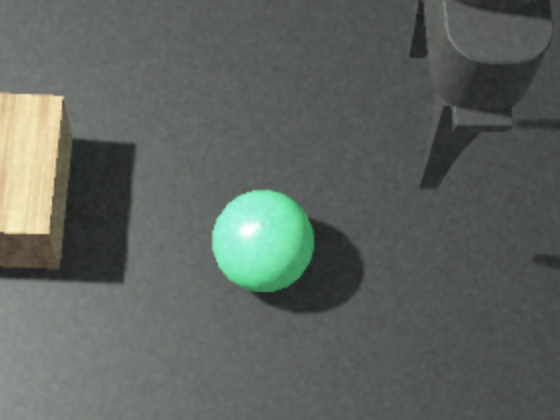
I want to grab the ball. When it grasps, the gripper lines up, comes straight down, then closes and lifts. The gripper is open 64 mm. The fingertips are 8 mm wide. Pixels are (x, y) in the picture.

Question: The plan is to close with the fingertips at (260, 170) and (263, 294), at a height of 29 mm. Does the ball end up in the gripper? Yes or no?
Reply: Yes
